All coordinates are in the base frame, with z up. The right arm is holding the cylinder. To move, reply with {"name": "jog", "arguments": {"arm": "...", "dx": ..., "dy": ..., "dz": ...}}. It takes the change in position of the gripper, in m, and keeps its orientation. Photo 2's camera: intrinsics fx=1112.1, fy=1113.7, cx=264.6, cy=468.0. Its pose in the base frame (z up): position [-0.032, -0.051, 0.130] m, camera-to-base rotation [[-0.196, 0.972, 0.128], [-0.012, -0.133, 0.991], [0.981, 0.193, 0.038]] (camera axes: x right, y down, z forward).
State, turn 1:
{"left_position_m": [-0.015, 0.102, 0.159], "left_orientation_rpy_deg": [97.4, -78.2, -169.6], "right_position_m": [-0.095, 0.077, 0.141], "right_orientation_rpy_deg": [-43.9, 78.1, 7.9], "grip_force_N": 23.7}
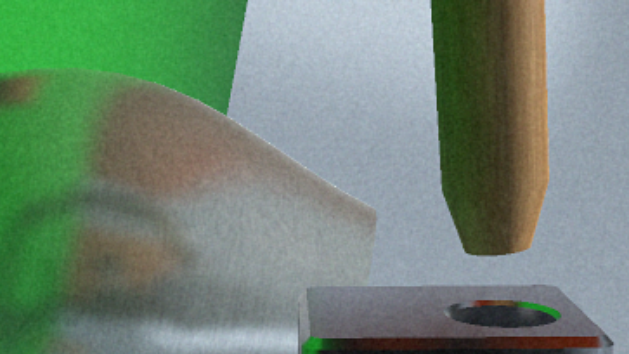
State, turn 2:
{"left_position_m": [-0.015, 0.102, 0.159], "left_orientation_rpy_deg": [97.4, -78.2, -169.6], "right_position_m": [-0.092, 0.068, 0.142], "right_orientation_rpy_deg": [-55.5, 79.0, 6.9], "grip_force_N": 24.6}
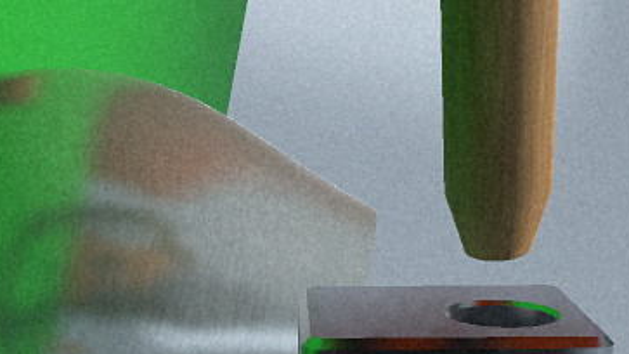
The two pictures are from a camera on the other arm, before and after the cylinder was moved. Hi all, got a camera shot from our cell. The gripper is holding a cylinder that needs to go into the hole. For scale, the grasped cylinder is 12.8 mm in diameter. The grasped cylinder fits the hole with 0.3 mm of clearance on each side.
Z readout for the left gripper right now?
0.159
